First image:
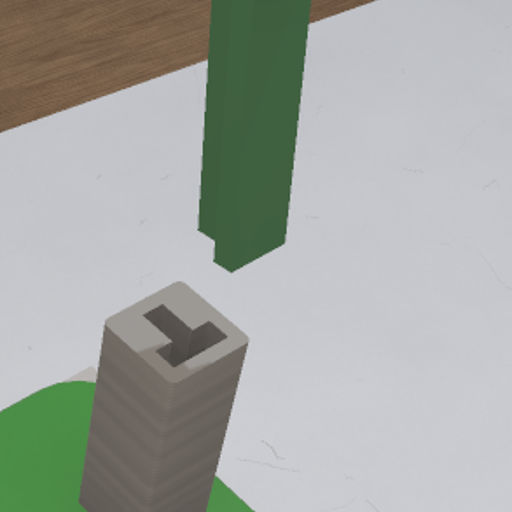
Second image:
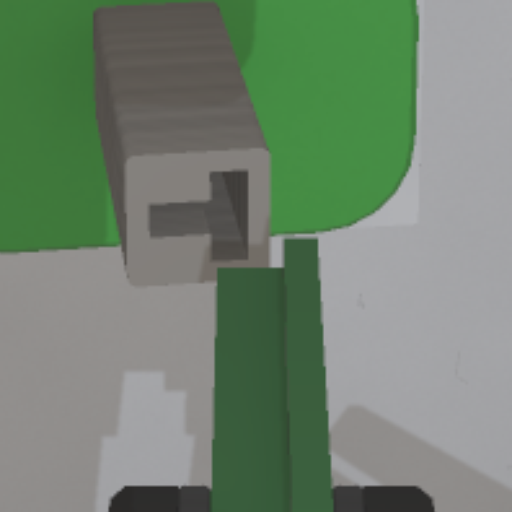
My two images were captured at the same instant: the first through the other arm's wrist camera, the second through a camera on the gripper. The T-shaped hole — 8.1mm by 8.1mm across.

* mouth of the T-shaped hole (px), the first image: [176, 330]
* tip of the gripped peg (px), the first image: [231, 244]
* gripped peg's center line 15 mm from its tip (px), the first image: [241, 119]
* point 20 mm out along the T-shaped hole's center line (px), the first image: [203, 193]
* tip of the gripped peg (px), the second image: [267, 280]
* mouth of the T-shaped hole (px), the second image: [198, 218]
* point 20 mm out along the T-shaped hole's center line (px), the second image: [231, 340]
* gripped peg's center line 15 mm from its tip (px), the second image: [268, 383]
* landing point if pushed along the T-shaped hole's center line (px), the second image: [240, 195]
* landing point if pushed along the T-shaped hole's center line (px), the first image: [210, 342]
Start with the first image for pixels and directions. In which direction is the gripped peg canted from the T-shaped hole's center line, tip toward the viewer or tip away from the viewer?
toward
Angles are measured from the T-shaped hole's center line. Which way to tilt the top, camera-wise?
Toward the camera.
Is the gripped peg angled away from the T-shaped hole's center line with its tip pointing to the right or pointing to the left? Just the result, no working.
right
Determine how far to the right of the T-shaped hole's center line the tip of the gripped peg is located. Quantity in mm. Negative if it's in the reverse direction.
3.8
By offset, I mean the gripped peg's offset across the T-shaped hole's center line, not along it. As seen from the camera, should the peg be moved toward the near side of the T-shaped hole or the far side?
far
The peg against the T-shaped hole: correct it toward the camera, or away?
away
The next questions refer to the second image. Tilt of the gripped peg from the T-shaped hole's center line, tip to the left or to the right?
right
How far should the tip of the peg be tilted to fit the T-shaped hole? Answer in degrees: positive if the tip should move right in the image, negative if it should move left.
-8°
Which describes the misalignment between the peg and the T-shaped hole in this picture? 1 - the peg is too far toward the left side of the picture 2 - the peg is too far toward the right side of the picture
2
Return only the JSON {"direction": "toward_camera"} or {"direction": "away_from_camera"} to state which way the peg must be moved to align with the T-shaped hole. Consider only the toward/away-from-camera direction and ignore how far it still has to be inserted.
{"direction": "away_from_camera"}
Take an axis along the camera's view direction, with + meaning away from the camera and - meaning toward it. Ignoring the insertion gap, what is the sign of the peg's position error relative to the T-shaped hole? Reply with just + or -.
-
